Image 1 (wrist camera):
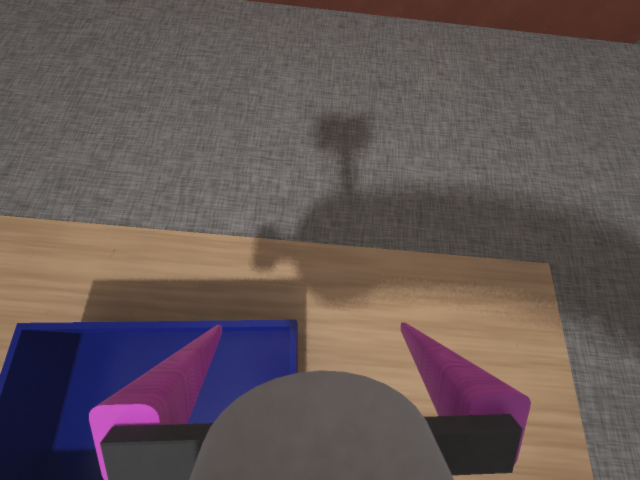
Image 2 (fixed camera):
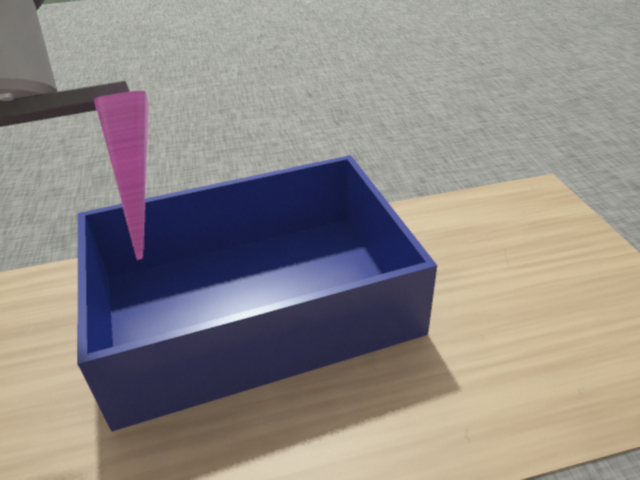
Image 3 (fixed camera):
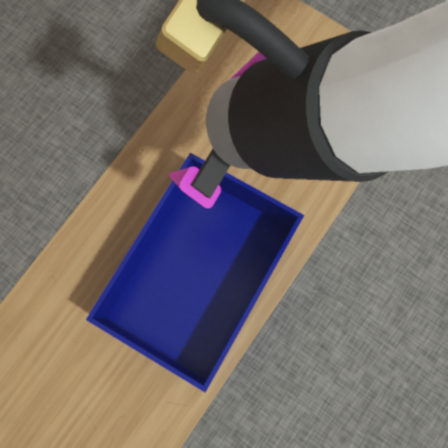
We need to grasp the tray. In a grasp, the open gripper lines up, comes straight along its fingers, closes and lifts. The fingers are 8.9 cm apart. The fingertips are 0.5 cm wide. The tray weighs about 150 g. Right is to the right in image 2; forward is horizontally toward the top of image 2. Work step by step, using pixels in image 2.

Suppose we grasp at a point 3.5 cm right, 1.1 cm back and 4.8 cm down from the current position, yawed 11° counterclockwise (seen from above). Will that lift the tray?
Open fingertips: (18, 437) and (231, 343)
Their height above the table: 4.4 cm
Way in: a finger hits the tray at (225, 320).
Answer: No.
